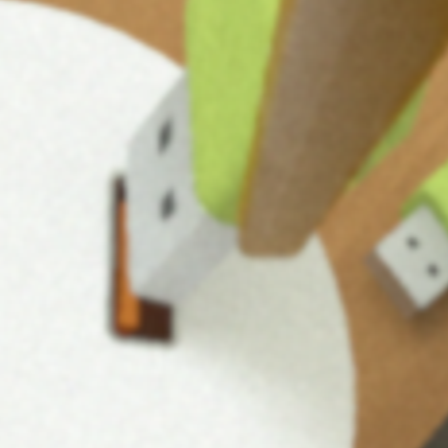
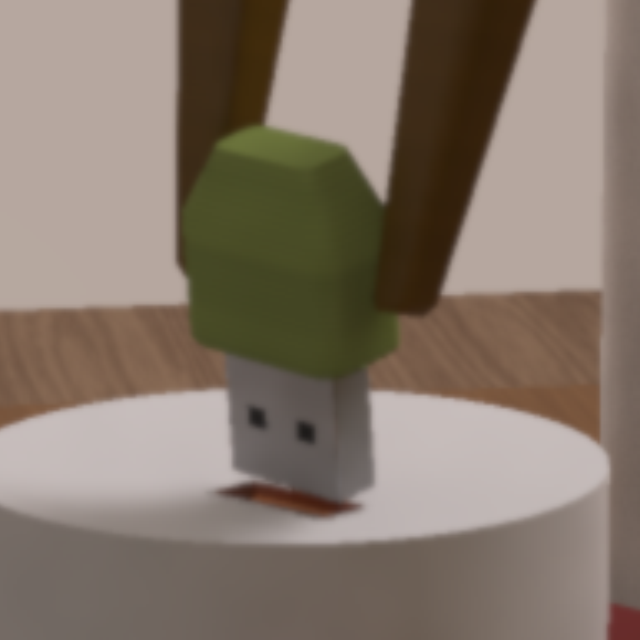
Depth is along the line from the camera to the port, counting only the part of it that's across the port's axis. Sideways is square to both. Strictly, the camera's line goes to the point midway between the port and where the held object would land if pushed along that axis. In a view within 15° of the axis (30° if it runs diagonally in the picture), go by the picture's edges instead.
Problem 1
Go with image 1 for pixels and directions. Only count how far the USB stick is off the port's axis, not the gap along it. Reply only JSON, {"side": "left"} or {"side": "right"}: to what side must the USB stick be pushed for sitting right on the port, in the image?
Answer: {"side": "right"}
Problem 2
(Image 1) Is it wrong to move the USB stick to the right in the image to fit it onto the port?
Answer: No
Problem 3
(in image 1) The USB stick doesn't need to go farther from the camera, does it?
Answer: No, it doesn't.
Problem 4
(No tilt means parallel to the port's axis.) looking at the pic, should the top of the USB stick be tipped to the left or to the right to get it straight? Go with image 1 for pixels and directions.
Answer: left
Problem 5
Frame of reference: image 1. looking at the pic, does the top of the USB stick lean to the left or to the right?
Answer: right
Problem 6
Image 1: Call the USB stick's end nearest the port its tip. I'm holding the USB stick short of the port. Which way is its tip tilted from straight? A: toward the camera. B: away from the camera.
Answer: A
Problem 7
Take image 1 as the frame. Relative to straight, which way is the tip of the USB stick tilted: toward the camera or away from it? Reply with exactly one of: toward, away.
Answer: toward
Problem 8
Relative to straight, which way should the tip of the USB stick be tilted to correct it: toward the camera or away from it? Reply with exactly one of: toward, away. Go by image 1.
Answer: away
